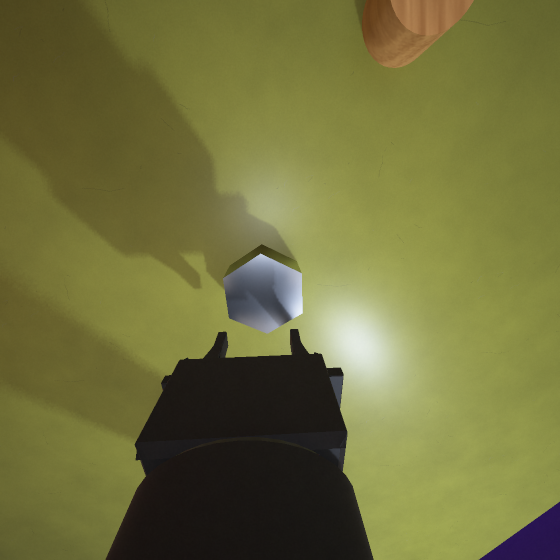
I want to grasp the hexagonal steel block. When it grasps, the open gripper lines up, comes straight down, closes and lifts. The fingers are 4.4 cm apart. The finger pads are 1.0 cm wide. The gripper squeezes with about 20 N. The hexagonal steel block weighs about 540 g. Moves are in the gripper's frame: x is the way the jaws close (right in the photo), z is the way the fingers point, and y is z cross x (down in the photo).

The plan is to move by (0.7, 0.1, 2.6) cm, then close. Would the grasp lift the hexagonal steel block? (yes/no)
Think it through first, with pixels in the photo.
Open fingertips: (242, 320) and (296, 318)
Their height above the table: 0.9 cm
Way in: clear.
The fingers overlap it by 1.9 cm from their tips.
They meet a corner or a slope.
That's too steep for friction to hold.
Answer: no

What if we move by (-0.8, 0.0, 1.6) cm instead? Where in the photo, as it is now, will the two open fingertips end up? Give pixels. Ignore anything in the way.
(221, 326) and (278, 324)

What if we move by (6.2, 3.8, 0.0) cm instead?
(312, 376) and (368, 373)
